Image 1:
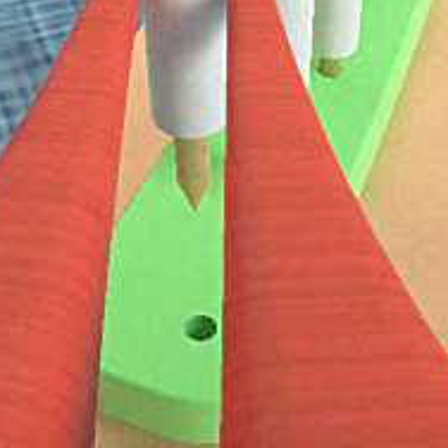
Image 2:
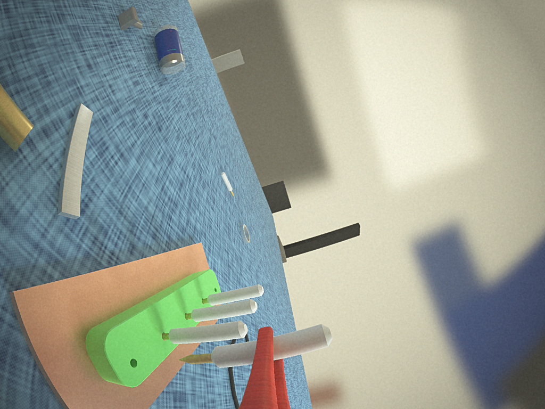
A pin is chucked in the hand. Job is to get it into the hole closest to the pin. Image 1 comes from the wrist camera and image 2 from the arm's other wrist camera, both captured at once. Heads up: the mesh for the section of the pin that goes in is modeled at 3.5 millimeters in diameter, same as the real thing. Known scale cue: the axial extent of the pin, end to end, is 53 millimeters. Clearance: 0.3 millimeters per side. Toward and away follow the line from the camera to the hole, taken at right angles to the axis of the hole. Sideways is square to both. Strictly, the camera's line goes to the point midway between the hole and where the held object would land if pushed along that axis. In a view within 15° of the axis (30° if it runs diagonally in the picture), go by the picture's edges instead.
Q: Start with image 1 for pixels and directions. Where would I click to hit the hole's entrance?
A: [200, 327]
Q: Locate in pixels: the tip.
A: [195, 208]
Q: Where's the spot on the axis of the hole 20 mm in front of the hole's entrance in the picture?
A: [195, 243]
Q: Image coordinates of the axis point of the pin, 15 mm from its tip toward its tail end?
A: [190, 119]
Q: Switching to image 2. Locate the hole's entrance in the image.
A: [133, 363]
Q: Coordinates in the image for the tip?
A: [179, 359]
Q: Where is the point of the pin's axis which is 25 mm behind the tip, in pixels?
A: [243, 353]
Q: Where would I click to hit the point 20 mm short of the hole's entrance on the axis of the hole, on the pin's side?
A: [170, 366]
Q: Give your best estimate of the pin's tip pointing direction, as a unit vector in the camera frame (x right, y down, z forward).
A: [-0.95, 0.30, 0.05]
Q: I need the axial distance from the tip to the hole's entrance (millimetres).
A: 23 mm
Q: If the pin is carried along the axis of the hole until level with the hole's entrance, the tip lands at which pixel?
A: [136, 357]
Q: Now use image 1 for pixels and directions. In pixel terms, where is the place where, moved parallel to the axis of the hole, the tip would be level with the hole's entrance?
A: [200, 308]
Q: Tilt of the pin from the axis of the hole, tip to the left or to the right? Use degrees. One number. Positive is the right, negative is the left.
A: 0
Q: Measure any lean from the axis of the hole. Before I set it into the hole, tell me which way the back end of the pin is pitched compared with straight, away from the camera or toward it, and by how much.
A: Away from the camera by 2°
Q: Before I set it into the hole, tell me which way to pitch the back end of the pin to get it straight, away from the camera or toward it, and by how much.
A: Toward the camera by 2°
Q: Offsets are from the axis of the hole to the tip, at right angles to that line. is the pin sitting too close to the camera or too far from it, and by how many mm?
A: too far from the camera, 3 mm
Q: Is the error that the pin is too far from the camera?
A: Yes
